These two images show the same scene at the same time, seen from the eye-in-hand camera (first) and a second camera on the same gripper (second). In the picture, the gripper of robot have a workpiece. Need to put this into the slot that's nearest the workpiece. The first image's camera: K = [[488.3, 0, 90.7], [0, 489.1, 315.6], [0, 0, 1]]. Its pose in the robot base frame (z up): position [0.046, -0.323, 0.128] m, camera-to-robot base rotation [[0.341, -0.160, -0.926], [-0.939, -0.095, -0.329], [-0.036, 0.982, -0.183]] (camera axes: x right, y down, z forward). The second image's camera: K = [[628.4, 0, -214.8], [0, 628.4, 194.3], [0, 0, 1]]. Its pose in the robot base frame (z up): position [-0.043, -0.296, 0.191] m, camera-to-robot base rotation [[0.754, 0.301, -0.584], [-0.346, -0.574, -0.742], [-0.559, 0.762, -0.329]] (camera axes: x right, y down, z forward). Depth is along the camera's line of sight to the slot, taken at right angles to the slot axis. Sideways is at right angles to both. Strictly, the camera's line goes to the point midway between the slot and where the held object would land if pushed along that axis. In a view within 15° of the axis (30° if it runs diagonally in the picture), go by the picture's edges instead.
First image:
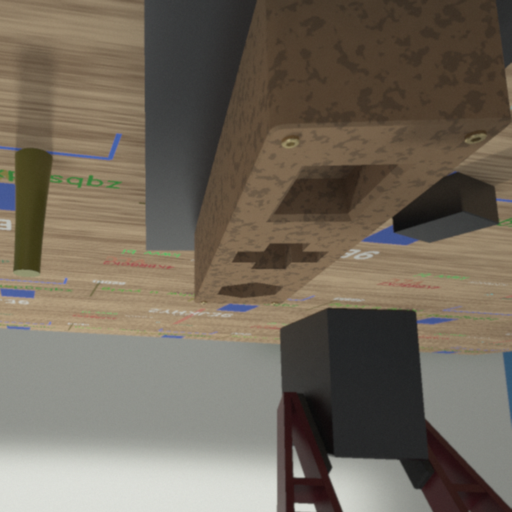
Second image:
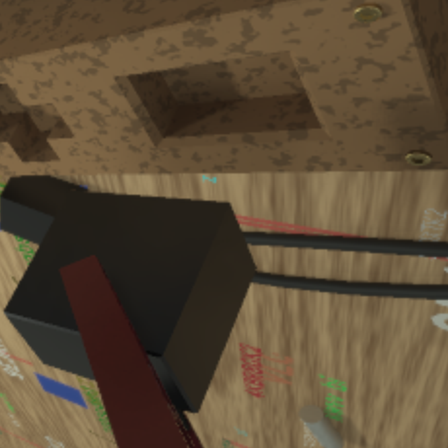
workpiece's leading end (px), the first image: (339, 319)
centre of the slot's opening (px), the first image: (329, 197)
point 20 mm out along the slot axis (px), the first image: (333, 261)
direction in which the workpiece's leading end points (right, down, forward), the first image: [0.03, -0.98, 0.17]
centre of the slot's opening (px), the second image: (215, 106)
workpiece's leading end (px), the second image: (158, 225)
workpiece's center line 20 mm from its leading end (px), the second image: (124, 295)
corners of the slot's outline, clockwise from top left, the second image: (123, 81), (286, 58), (319, 134), (160, 143)
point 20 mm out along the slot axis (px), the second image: (186, 166)
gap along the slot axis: 37.2 mm
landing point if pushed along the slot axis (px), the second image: (212, 109)
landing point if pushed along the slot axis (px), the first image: (332, 198)
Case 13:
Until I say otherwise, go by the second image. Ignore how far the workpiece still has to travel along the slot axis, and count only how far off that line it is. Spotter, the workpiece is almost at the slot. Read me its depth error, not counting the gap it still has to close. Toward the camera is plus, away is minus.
-1.3 mm
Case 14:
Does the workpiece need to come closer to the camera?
Yes.
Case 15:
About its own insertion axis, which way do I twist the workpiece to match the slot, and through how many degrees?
Counterclockwise, through 5 degrees.
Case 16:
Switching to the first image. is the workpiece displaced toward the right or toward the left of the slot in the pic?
toward the right
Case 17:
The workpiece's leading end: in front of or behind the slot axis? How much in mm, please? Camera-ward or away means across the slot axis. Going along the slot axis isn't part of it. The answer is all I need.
behind, 1.1 mm
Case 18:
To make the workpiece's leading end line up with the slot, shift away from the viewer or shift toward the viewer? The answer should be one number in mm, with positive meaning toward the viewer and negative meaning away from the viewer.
1.1
